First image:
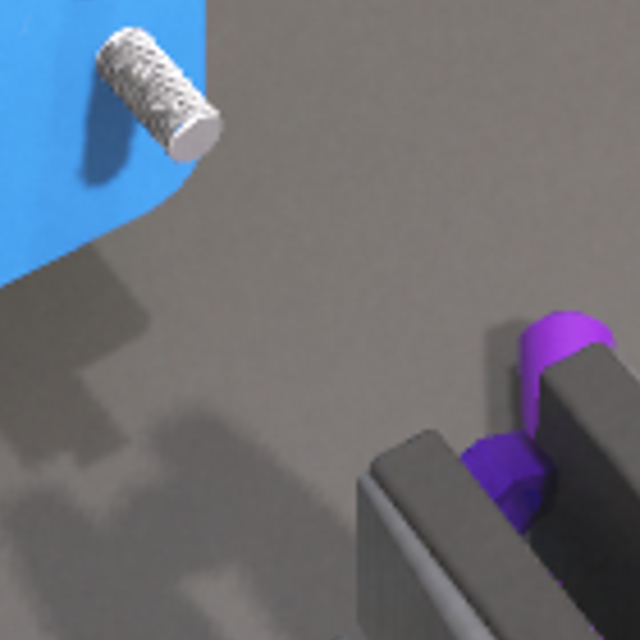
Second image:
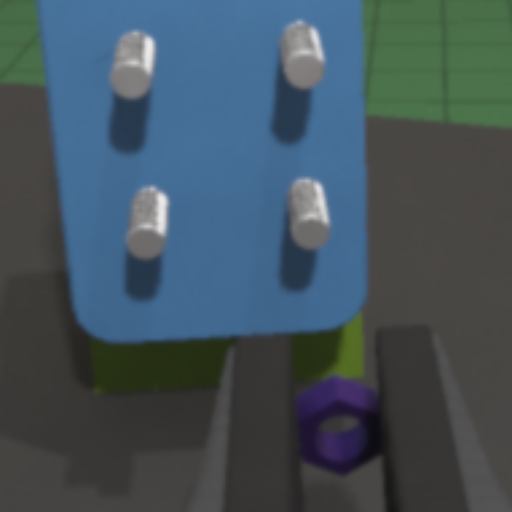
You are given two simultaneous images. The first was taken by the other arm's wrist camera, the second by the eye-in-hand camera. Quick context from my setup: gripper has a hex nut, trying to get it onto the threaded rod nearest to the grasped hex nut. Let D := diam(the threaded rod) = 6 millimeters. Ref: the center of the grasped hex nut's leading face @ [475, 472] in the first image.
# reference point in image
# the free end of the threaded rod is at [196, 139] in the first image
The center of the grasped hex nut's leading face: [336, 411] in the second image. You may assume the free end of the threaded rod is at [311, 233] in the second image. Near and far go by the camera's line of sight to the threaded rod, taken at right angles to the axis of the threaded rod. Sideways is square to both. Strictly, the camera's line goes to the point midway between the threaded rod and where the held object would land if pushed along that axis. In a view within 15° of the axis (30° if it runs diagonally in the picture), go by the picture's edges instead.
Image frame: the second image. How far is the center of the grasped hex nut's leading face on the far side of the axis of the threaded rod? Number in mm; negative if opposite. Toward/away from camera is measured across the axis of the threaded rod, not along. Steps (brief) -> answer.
The second image: leading end at [336, 411], threaded rod at [311, 233]
The first image: leading end at [475, 472], threaded rod at [196, 139]
Let g be the gap along the axis, d the offset away from the second image's camera, and s the offset to the right in the second image
s ≈ -0.1 mm
In the second image it looks 21.4 mm out along the axis: 0.49 g + 0.87 d = 21.4
In the first image it looks 36.2 mm out along the axis: 0.84 g + 0.51 d + 0.17 s = 36.2
Solving: g = 42.8 mm, d = 0.5 mm
=> 0.5

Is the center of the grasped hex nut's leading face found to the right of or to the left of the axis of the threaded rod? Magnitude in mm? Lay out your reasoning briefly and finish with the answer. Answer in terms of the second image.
Leading end at [336, 411], threaded rod at [311, 233]
Gap along the axis ≈ 42.5 mm
Pushed straight on, it lands at [310, 237]
Its miss has a component of 0.7 px to the left
Scale that way ≈ 6.58 px/mm
Offset = 0.7 / 6.58 = 0.1 mm
=> 0.1 mm left
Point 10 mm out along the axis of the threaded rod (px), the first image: [258, 212]
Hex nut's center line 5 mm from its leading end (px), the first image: [511, 515]
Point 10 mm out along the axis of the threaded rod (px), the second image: [316, 267]
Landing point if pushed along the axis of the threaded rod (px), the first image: [196, 145]
